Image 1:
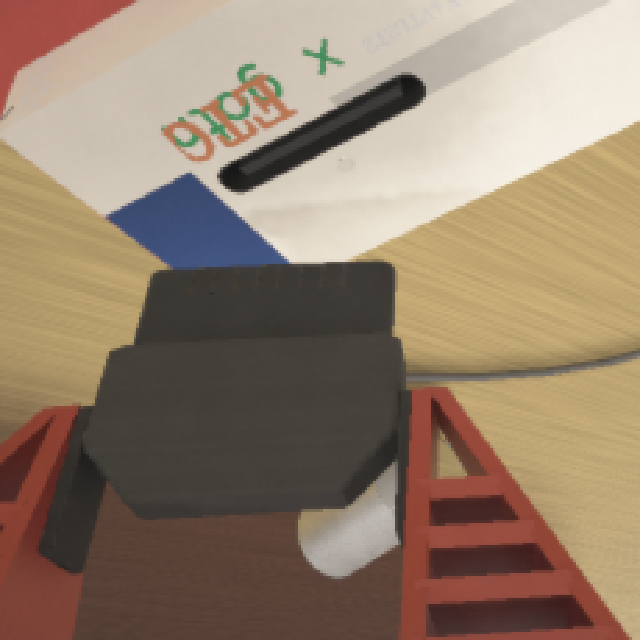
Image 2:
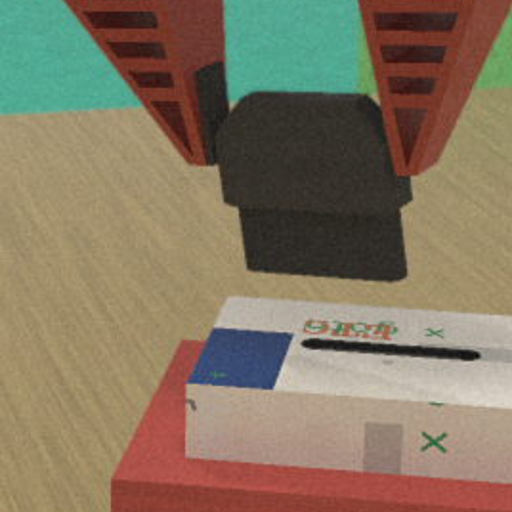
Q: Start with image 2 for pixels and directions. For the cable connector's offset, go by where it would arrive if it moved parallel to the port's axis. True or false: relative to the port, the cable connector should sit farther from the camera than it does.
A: True
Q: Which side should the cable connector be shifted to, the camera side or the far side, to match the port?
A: The far side, 3.9 mm.
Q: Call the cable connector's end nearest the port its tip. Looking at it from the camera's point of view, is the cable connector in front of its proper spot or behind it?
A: front
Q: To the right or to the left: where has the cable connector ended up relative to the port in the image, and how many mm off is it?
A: To the left, 10.8 mm
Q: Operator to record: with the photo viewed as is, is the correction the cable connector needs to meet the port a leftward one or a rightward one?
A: Rightward
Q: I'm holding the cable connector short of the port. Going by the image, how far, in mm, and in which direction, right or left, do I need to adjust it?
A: 10.8 mm, right
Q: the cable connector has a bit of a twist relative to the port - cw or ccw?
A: cw
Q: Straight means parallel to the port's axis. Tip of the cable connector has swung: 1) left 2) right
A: 2
